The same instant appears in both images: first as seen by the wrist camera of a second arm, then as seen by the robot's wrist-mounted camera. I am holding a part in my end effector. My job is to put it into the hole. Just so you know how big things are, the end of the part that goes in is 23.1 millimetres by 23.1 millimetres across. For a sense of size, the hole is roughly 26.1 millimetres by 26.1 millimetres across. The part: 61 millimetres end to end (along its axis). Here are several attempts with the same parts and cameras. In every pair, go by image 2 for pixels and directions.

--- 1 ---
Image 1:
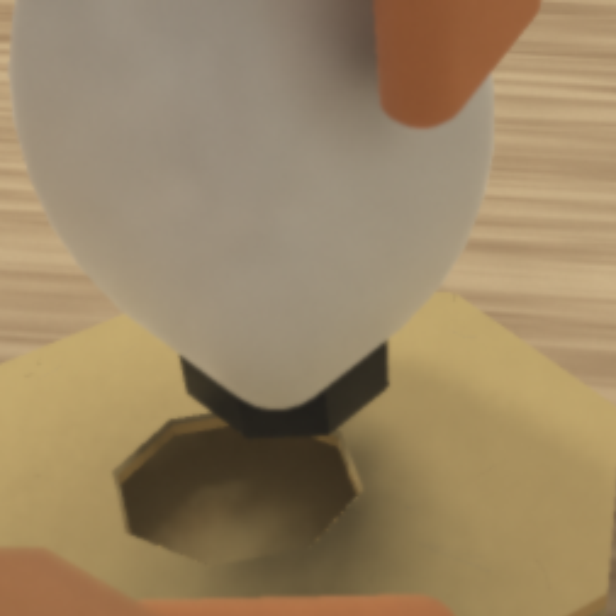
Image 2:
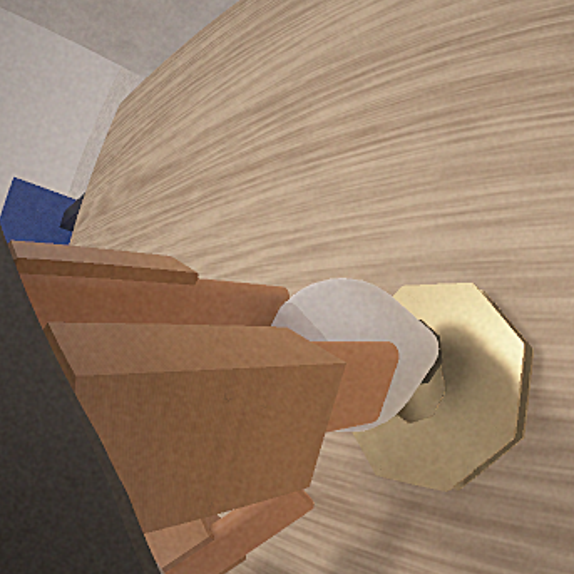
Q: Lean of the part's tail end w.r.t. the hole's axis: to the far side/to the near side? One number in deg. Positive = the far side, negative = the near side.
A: -3
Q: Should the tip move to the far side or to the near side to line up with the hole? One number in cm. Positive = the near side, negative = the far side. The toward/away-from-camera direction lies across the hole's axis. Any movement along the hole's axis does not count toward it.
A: -0.23

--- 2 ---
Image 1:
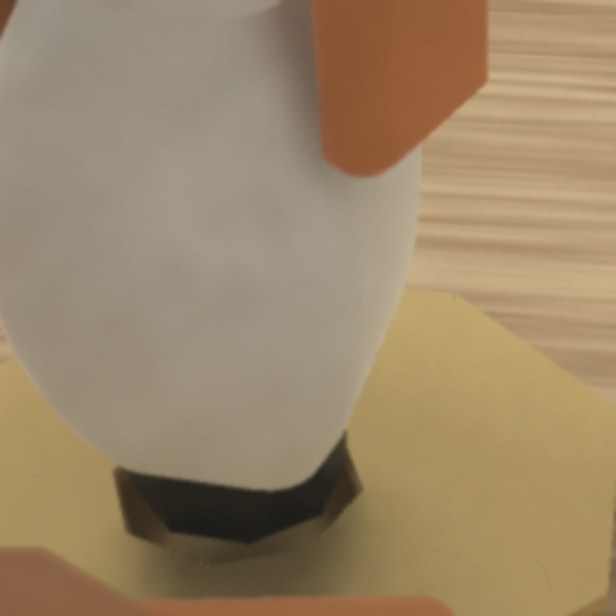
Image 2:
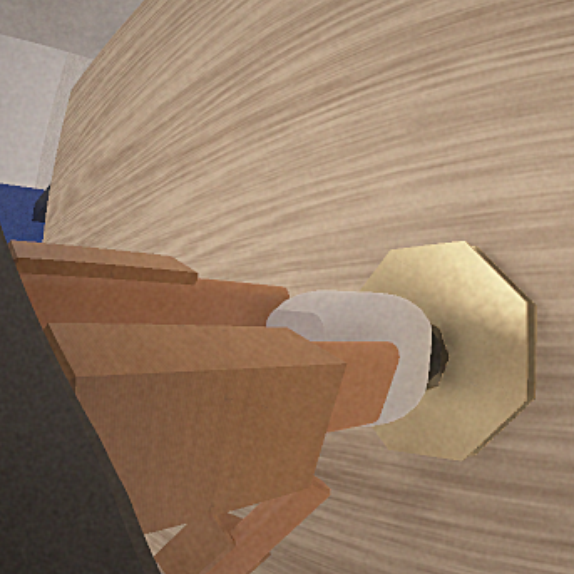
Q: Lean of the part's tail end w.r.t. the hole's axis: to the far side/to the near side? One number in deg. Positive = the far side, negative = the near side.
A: 0
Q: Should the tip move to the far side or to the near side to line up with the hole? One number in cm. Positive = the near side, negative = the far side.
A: -0.03
